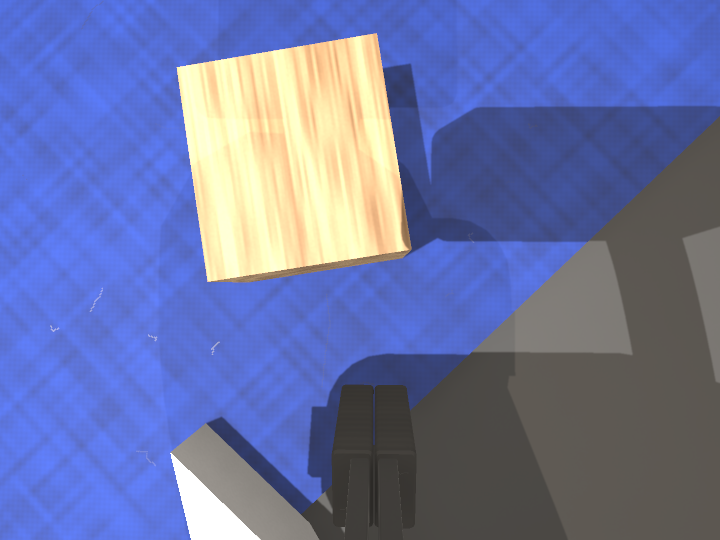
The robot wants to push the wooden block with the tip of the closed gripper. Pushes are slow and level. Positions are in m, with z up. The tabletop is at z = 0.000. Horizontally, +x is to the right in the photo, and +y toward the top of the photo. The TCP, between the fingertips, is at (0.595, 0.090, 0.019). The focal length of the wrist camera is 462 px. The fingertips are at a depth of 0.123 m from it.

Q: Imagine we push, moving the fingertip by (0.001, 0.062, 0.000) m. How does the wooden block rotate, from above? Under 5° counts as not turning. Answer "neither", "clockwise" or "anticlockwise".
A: anticlockwise

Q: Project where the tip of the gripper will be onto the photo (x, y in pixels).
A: (378, 182)

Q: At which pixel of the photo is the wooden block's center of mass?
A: (304, 175)

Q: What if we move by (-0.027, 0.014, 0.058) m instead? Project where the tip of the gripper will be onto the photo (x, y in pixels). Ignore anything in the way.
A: (189, 431)
